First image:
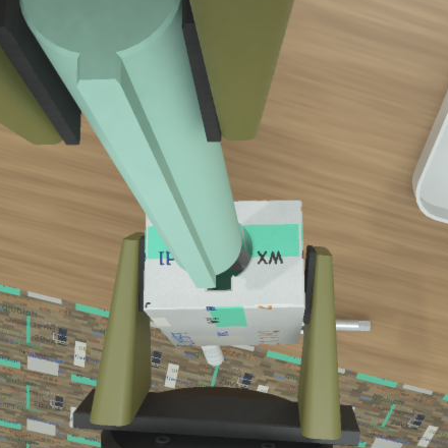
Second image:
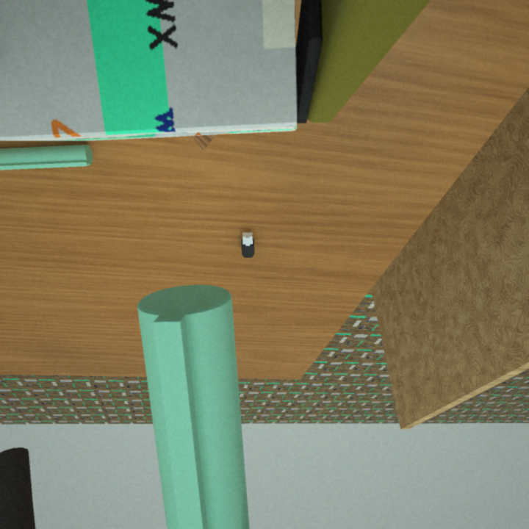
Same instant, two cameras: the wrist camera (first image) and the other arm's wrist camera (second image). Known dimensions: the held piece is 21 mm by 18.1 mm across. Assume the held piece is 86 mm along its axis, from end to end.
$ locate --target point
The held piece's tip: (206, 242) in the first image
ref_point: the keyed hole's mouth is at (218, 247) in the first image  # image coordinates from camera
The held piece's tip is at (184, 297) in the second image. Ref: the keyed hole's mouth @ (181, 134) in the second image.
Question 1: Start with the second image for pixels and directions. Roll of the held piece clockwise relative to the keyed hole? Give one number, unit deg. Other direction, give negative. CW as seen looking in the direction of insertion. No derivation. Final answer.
-1

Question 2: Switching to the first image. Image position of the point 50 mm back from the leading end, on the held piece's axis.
(166, 145)

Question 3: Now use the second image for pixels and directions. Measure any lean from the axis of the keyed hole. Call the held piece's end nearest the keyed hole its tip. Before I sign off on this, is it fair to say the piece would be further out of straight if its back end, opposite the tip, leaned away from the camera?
No

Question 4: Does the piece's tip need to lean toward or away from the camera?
It needs to lean toward the camera.

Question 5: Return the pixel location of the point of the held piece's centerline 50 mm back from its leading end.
(207, 511)

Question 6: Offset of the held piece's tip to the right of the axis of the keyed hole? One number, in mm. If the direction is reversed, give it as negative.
-2

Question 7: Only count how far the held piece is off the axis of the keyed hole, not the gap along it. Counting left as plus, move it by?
-2 mm

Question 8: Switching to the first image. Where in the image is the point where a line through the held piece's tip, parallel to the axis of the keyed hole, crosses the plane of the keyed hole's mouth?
(218, 279)

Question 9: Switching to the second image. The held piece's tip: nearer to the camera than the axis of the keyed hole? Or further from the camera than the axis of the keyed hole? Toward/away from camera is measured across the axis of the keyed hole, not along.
nearer

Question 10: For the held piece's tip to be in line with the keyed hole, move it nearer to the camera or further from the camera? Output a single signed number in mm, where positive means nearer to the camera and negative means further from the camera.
-10

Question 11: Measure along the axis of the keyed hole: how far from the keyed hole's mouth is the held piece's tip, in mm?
30 mm

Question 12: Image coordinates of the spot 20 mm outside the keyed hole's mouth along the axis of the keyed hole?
(190, 234)

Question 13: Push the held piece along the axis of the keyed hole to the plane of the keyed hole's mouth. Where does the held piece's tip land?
(168, 133)

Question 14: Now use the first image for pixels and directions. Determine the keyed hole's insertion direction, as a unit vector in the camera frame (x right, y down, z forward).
[-0.02, 0.20, 0.98]

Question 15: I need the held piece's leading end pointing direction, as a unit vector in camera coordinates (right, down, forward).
[0.00, 0.16, 0.99]

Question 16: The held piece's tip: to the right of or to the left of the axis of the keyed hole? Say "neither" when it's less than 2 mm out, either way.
left

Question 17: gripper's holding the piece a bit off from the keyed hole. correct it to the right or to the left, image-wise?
to the right

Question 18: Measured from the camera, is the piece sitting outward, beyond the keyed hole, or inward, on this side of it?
Inward

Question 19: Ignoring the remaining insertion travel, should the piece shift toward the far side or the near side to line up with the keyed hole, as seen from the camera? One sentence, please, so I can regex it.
It should shift toward the far side.
